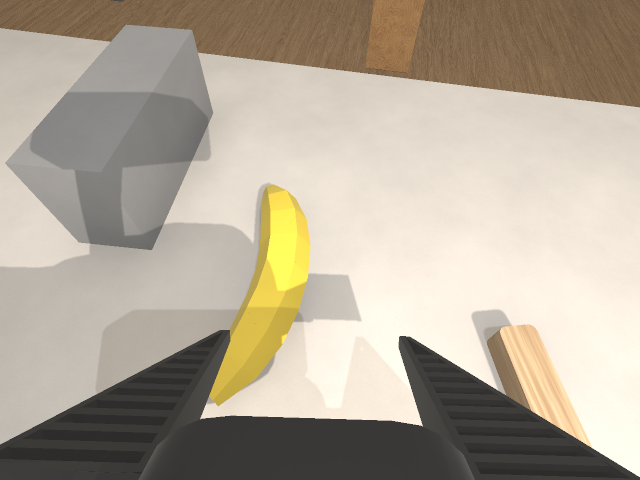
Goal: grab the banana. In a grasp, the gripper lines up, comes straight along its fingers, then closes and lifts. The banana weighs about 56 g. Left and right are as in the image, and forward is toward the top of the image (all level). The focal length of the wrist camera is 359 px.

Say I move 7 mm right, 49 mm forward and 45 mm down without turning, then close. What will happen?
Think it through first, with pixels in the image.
Open fingertips: (271, 277) and (384, 281)
Their height above the table: 14 mm
Way in: a finger hits the banana at (266, 295).
Answer: A finger hits the banana on the way in.
